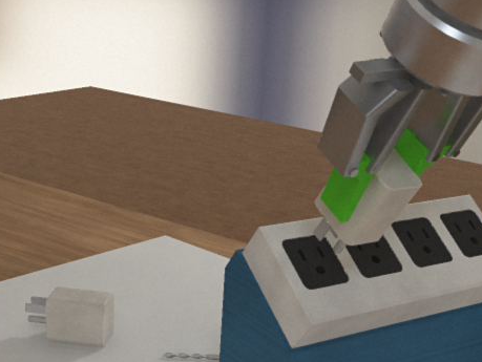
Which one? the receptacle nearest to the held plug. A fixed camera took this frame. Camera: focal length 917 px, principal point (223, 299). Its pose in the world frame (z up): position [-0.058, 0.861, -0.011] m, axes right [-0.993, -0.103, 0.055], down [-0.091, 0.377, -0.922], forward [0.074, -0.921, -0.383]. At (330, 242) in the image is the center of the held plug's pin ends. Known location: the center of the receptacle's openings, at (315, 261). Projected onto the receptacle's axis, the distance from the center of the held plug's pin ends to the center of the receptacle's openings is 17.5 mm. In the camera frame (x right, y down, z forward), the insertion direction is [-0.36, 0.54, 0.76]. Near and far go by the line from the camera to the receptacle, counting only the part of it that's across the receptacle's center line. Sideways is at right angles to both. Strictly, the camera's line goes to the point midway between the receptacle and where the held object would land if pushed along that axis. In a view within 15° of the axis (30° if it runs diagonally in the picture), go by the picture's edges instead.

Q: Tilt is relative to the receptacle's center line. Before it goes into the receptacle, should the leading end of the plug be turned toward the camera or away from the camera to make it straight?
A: away

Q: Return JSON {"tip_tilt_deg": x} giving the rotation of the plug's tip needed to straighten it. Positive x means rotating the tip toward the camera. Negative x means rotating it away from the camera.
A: {"tip_tilt_deg": -8}

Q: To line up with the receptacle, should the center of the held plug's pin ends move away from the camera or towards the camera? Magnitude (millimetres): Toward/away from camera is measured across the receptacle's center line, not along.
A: 0 mm

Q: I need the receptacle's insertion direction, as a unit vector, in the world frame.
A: [0.37, -0.45, -0.81]

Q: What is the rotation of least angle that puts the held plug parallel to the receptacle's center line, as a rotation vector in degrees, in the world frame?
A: [-7, 1, -4]

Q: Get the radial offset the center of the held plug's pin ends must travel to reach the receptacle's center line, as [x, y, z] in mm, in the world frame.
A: [0.2, -0.1, 0.2]

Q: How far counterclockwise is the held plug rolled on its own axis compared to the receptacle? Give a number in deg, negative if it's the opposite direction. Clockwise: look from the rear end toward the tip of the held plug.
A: 4

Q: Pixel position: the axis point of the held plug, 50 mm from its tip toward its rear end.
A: (380, 175)

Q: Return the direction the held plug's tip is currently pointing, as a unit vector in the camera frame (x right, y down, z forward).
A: [-0.42, 0.62, 0.66]

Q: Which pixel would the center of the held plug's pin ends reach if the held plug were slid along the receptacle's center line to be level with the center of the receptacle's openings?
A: (315, 261)

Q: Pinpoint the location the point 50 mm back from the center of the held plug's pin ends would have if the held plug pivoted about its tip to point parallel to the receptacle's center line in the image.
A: (376, 182)

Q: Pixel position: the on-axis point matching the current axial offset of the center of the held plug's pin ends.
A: (330, 242)
